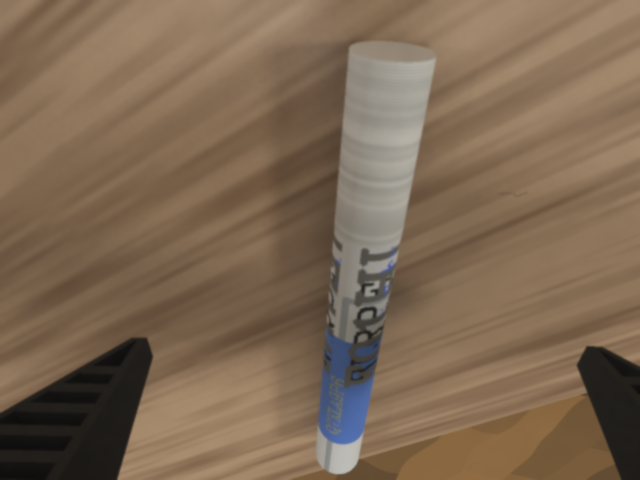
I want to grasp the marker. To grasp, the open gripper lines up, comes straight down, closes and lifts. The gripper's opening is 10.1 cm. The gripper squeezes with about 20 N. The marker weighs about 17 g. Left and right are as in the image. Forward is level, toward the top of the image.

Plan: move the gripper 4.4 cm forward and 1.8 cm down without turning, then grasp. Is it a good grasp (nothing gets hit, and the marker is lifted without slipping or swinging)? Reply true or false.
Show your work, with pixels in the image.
Open fingertips: (133, 141) and (612, 148)
Their height above the table: 0.8 cm
Way in: clear.
The fingers overlap it by 0.8 cm from their tips.
Width at the pads: 1.5 cm
Once gripped, the pads press on it head-on.
Weight: about 17 g
Center of mass: (355, 316), 5.1 cm horizontally from the middle of where it's gripped
The pads can hold that.
Answer: true

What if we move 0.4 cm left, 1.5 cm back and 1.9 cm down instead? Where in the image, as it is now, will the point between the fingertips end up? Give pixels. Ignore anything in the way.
(344, 333)
